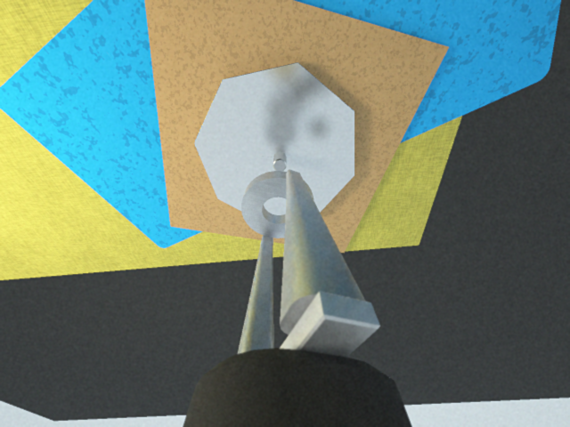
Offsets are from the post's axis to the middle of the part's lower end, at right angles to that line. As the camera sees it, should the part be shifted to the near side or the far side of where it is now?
the far side

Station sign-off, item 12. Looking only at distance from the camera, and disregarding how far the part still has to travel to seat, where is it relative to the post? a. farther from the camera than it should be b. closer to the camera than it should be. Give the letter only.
b
